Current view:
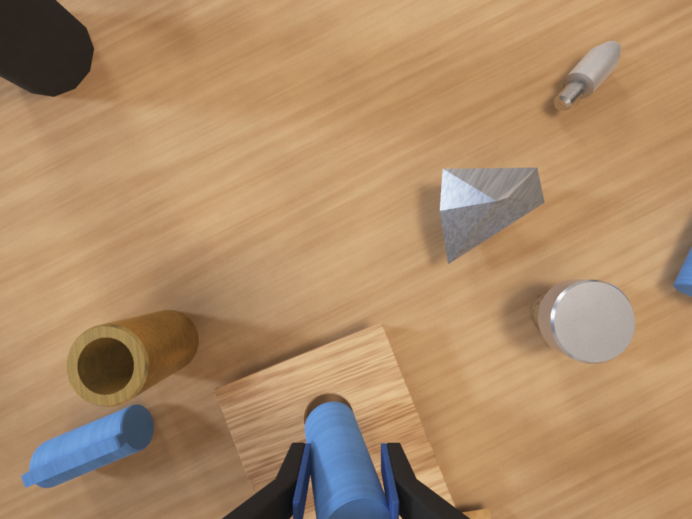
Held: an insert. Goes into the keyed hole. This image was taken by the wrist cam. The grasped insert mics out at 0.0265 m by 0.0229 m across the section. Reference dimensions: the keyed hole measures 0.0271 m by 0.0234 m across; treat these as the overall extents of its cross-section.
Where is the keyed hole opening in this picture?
(329, 418)

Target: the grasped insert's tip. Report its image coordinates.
(330, 424)

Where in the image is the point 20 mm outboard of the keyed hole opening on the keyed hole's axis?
(327, 441)

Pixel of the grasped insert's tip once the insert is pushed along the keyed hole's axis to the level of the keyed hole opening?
(331, 411)

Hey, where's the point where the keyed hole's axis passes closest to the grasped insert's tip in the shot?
(328, 432)

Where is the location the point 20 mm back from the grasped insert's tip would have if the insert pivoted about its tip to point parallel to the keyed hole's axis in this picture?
(327, 450)

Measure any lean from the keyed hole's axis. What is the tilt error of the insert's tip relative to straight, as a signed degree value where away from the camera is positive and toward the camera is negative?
-8°

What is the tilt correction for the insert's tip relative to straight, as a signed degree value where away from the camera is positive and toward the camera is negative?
+8°

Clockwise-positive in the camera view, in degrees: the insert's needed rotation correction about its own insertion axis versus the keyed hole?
-22°

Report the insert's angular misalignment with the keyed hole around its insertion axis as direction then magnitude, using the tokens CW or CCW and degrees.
CW 22

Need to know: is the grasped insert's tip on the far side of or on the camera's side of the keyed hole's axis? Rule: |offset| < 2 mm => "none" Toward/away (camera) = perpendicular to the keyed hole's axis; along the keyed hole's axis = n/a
Camera's side

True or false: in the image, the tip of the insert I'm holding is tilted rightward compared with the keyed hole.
False

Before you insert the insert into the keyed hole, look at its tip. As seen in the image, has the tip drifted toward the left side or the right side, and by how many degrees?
The left side, 14 degrees

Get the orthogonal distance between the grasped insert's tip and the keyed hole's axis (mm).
3.6
